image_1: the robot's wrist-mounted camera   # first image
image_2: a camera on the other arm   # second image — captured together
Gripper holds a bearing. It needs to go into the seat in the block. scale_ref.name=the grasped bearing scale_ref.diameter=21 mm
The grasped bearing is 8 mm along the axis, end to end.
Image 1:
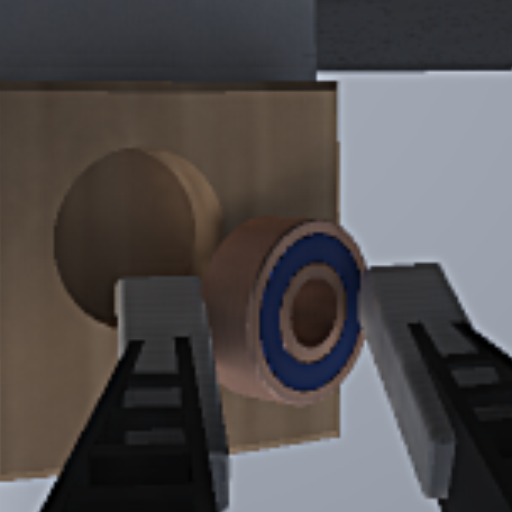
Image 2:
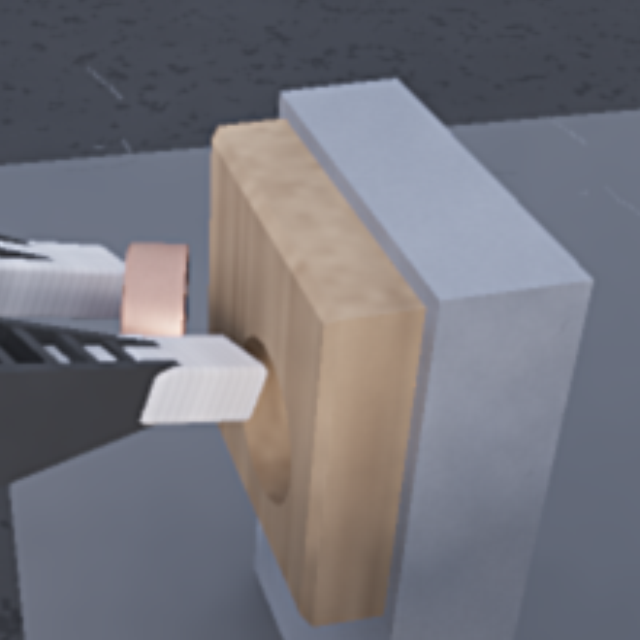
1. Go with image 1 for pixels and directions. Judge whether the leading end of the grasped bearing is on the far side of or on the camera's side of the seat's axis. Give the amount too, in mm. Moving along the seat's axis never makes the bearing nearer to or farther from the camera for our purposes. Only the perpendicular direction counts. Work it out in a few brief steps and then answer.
Image 1: leading end at x=263, y=306, seat at x=141, y=239
Image 2: leading end at x=184, y=324, seat at x=263, y=419
Let g be the gap along the axis, d the offset away from image 1's camera, and s the offset downward in image 1
s ≈ 4.9 mm
In image 1 it looks 15.1 mm out along the axis: 0.42 g + 0.91 d - 0.04 s = 15.1
In image 2 it looks 8.1 mm out along the axis: 0.97 g + 0.15 d - 0.21 s = 8.1
Solving: g = 7.3 mm, d = 13.4 mm
Answer: far side, 13.4 mm
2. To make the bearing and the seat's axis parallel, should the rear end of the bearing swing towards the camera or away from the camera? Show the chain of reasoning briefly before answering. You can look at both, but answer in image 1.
Leading end at x=263, y=306
10 mm back along its center line: x=331, y=314
If it were straight, that would be at x=310, y=316
The difference has a component of 22.2 px away from the camera
At about 7.68 px/mm, that's 22.2 / 7.68 = 2.9 mm
Its rear end leans asin(2.9 / 10) = 17° that way, so its leading end points towards the camera
Answer: towards
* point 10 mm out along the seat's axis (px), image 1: x=179, y=245
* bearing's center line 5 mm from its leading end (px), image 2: x=146, y=322
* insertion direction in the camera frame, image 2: [0.98, -0.13, 0.12]
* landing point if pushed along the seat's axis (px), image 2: x=239, y=317
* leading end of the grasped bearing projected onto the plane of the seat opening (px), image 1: x=232, y=299
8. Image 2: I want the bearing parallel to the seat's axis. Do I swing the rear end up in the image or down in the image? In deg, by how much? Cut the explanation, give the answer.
down, 11 deg
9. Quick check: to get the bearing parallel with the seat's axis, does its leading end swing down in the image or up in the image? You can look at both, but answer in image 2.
up
